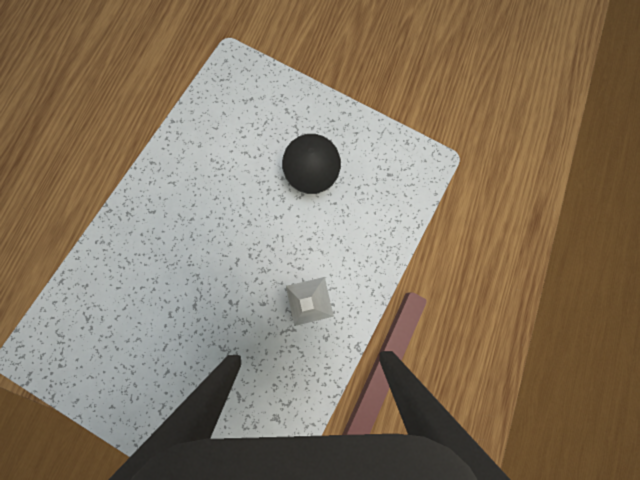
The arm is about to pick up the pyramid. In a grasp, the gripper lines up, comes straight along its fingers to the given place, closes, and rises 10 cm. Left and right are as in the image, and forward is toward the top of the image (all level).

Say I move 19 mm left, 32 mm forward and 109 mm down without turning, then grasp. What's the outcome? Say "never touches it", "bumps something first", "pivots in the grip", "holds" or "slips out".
slips out
